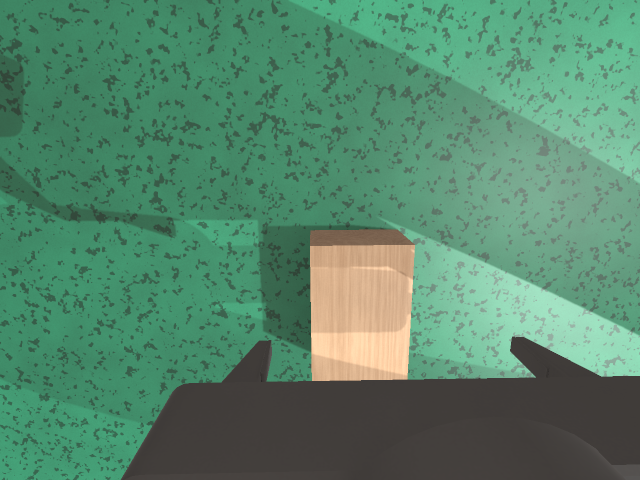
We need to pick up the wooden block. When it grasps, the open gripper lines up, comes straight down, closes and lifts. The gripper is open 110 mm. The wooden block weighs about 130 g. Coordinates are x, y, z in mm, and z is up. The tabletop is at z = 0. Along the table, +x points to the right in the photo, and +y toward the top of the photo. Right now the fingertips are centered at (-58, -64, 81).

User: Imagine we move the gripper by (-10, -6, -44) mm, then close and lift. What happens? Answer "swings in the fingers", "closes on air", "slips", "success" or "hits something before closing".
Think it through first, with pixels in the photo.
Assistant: Open fingertips: (263, 317) and (451, 314)
Their height above the table: 37 mm
Way in: clear.
The fingers overlap it by 4 mm from their tips.
Width at the pads: 56 mm
Once gripped, the pads press on it head-on.
Weight: about 130 g
Center of mass: (356, 306), 1 mm horizontally from the middle of where it's gripped
The pads can hold that.
Answer: success
